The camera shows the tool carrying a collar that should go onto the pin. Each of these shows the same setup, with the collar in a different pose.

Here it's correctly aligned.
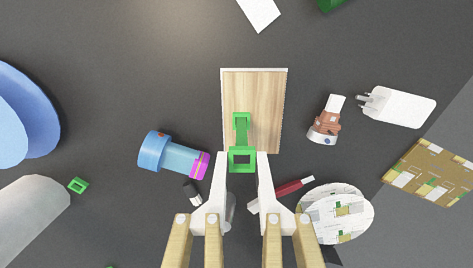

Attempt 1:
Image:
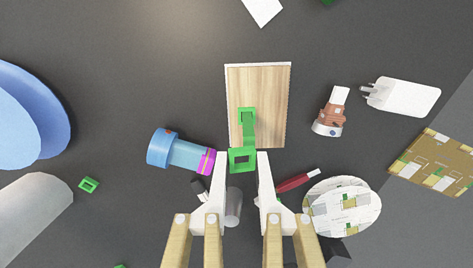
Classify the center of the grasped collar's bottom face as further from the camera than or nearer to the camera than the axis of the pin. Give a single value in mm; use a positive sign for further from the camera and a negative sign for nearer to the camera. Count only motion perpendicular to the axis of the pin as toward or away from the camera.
3.5
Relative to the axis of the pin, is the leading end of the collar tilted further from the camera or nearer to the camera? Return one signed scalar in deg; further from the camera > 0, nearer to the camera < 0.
-8
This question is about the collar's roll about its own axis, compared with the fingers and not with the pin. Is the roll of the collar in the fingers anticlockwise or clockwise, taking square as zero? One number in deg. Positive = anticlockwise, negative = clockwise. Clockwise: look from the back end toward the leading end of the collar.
-1
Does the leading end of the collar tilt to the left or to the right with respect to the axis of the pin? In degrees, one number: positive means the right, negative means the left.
-11
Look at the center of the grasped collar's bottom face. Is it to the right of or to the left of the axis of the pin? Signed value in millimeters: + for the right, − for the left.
-6.4
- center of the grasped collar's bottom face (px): (241,156)

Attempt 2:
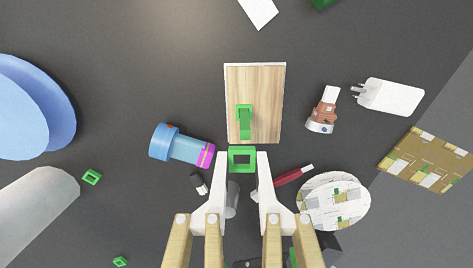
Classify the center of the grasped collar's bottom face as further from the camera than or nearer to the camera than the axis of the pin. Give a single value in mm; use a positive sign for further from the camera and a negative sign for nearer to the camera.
3.1
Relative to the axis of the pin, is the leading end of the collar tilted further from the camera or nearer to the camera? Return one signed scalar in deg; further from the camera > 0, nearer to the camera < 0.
0
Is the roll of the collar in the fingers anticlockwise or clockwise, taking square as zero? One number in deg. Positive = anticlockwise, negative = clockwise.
0
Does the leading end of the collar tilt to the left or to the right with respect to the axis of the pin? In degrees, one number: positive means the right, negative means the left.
0
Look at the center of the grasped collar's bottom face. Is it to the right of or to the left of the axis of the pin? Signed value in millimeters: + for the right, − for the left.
-3.2
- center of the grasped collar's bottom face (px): (241,156)

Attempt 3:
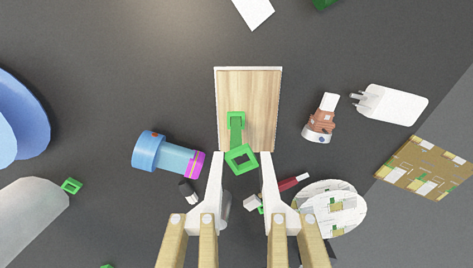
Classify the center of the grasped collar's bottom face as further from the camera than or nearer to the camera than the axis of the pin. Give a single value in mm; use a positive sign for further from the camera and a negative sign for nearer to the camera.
-0.7
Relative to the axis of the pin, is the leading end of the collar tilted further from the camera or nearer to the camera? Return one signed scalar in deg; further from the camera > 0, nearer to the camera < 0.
-3
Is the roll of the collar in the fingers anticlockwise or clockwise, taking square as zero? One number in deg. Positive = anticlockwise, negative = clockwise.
26
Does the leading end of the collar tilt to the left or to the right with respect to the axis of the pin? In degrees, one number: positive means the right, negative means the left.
-2
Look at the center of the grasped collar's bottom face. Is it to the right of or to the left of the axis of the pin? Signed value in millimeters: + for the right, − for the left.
3.8
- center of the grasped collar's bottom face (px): (241,156)

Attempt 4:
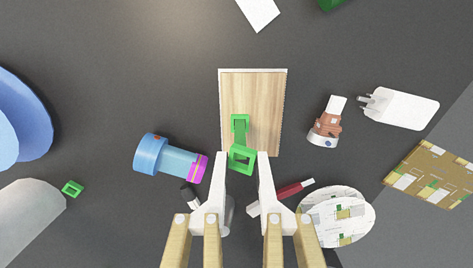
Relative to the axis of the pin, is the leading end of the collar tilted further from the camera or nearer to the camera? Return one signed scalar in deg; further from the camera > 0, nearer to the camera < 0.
-1
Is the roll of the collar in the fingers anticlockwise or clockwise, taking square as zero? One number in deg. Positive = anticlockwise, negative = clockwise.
-8
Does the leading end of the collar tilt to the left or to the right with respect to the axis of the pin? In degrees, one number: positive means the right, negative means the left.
20
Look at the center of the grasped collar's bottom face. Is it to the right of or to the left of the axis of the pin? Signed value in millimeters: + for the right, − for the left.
2.3
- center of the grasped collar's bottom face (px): (243,156)

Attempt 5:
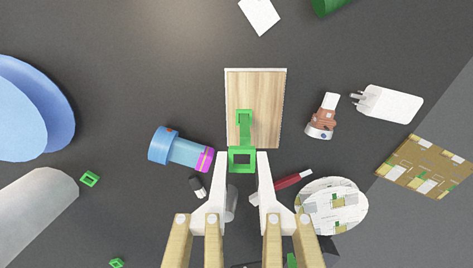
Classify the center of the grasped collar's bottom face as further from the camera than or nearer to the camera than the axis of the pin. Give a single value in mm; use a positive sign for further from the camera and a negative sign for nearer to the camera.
-1.9
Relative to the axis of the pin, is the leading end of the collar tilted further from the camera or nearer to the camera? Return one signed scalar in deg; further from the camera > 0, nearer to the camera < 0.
3
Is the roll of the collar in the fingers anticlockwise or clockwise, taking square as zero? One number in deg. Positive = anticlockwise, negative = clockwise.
0
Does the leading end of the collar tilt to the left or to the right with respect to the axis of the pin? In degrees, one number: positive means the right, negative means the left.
2
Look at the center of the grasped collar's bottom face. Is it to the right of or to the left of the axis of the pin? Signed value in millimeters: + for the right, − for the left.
-2.8
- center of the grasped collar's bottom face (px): (242,156)

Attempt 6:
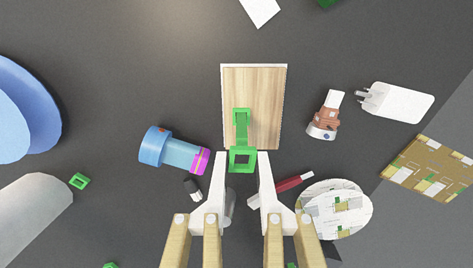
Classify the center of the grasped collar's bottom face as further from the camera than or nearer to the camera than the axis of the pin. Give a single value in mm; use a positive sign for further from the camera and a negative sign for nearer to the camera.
3.3
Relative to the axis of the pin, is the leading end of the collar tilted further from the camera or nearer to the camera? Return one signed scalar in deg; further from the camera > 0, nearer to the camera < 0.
0
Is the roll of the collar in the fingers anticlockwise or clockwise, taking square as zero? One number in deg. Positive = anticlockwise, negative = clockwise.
-7
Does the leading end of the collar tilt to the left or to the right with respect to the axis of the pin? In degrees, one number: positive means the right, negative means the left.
-8
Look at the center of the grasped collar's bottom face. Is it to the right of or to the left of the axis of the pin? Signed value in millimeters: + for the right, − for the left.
-0.5
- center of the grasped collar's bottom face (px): (241,156)

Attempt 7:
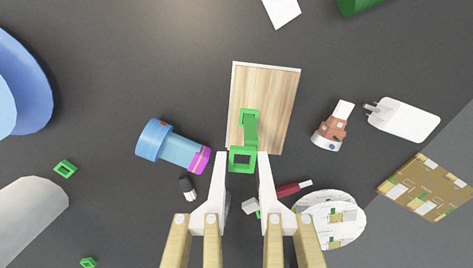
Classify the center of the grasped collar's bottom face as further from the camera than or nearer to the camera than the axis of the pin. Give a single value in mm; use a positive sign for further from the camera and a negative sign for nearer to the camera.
4.2
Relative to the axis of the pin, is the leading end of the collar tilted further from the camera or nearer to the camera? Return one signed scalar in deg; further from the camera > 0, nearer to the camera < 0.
0
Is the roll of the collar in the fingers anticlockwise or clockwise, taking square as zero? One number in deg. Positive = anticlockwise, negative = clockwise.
-6
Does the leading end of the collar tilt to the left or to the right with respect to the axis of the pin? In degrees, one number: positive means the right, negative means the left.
0
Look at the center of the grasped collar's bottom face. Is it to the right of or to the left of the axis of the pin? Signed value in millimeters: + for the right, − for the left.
-7.2
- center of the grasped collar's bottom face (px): (241,156)
